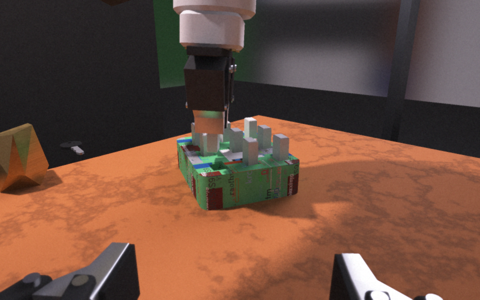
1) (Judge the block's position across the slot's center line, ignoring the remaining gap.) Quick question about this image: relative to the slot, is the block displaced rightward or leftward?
It's displaced leftward.

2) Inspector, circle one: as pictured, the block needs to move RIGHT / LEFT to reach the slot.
Right

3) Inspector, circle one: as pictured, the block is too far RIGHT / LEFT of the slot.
Left

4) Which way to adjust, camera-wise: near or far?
Near.

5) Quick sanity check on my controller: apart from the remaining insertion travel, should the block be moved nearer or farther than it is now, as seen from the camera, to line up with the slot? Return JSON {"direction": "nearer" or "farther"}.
{"direction": "nearer"}
